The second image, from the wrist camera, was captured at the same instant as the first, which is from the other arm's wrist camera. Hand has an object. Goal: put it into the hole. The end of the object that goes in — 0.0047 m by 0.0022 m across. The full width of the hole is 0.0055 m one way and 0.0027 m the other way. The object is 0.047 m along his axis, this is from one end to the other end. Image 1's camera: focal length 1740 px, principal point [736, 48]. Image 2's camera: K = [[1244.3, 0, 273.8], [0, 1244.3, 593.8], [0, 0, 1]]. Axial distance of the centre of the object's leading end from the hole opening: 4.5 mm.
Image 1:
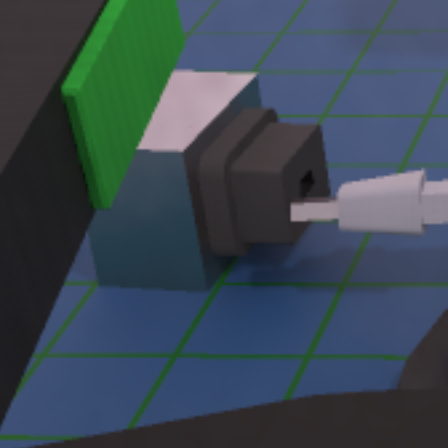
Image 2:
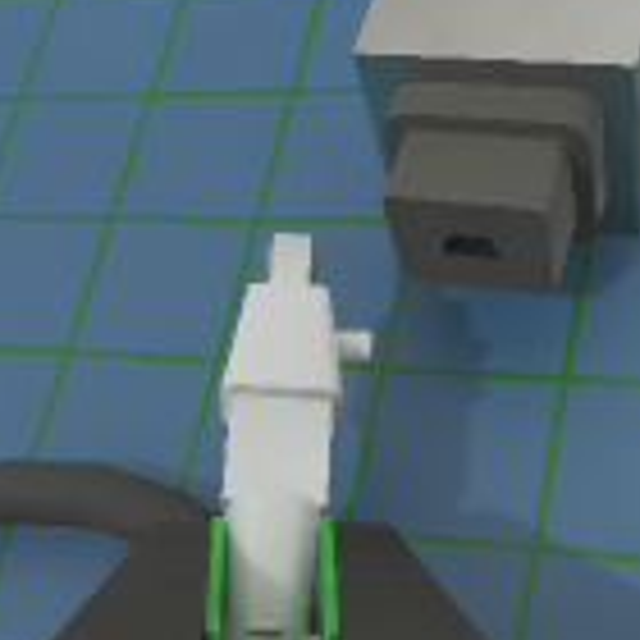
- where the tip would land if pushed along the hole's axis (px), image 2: [307, 201]
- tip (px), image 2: [292, 241]
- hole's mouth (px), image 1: [306, 183]
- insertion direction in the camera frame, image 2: [0.31, -0.90, 0.29]
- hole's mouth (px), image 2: [470, 246]
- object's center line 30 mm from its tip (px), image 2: [271, 548]

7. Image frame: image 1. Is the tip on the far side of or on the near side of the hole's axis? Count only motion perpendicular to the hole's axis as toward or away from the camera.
near side
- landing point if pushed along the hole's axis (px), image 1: [260, 207]

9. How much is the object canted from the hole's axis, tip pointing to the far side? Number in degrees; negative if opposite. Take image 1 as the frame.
-13.8

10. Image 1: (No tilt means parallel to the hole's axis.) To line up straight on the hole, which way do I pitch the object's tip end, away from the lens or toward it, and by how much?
Away from the lens, 13.8°

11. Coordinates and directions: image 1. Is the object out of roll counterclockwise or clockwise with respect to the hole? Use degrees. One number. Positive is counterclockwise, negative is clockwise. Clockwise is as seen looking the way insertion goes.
-16.6

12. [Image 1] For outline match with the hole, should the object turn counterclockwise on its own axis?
yes

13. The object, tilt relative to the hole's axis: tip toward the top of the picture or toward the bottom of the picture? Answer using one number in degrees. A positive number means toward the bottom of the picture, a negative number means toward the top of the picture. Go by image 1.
+5.9

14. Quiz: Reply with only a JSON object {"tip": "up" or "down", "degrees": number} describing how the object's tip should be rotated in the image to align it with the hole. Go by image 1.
{"tip": "up", "degrees": 5.9}
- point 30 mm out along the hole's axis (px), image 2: [372, 544]
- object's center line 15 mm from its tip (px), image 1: [407, 203]
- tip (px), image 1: [292, 209]
